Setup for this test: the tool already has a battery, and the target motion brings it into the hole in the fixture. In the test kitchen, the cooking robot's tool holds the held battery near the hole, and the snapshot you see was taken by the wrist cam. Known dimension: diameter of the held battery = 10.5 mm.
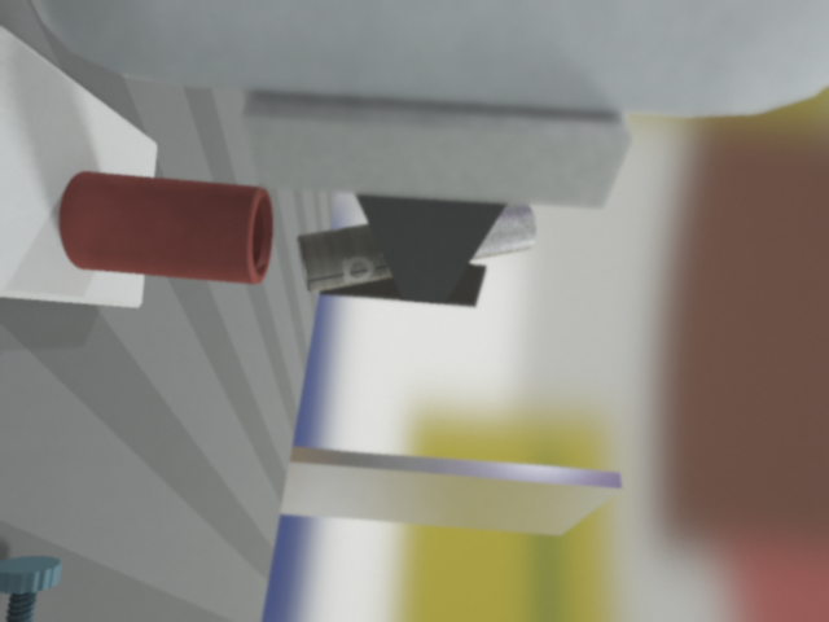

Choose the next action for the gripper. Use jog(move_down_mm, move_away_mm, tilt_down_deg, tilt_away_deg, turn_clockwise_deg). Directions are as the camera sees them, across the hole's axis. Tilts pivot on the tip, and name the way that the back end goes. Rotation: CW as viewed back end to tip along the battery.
jog(-4.2, -6.7, 15, -13, 0)
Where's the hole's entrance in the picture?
x=262, y=236
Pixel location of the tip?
x=301, y=264
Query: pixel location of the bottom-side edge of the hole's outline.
x=260, y=269
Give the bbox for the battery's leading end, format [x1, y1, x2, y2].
[296, 236, 307, 291]
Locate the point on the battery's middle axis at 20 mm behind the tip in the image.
x=408, y=244
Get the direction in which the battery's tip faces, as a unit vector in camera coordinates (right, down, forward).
[-0.96, 0.20, -0.21]
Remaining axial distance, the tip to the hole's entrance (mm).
5.8 mm
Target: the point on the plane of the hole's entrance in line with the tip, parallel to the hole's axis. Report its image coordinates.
x=270, y=261
